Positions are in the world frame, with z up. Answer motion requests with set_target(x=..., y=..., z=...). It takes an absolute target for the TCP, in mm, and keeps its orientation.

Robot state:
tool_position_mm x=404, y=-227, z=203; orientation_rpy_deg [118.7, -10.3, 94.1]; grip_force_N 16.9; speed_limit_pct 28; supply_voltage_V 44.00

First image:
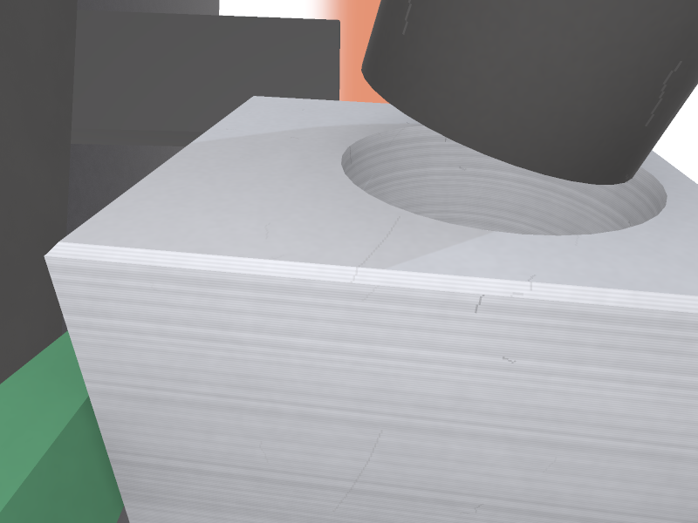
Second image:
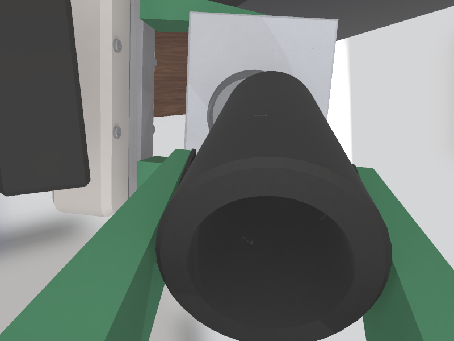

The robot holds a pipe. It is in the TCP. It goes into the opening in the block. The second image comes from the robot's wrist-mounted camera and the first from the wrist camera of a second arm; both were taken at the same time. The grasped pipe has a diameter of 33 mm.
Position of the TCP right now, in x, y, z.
x=404, y=-227, z=203
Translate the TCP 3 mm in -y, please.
set_target(x=404, y=-230, z=203)
